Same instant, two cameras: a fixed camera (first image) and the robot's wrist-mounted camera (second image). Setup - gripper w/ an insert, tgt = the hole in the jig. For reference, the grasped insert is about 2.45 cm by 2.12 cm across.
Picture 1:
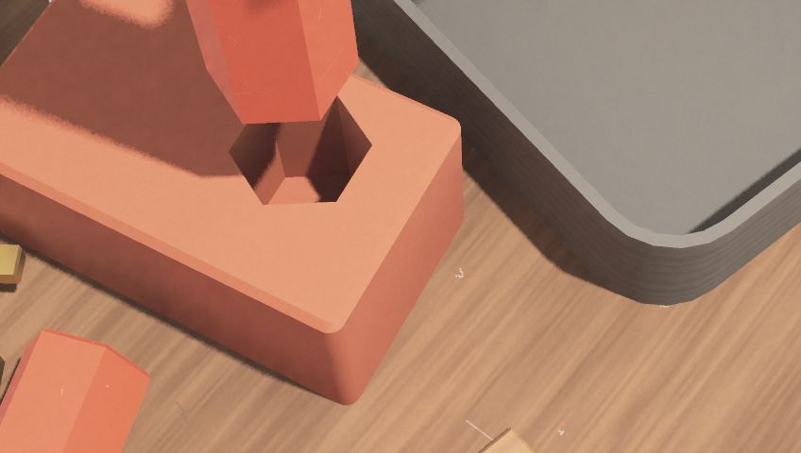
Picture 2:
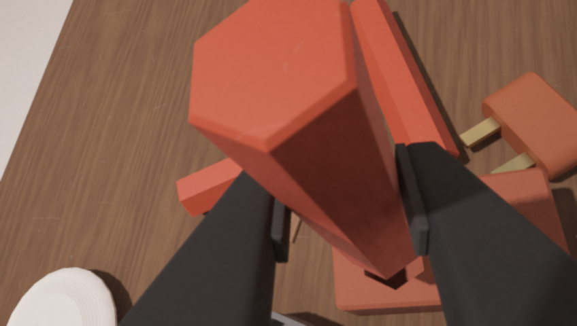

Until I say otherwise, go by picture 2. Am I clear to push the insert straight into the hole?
Yes. It's lined up and straight, so push it straight in.
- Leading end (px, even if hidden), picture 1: [283, 68]
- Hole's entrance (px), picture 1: [300, 148]
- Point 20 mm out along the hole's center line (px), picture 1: [286, 86]
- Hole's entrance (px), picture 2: [391, 256]
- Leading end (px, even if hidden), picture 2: [382, 242]
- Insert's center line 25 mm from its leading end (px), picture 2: [370, 223]
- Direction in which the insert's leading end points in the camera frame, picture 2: [0.33, 0.37, 0.87]
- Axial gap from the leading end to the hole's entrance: 2.5 cm
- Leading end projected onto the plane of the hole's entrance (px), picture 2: [391, 256]
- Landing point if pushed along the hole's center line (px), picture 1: [300, 147]
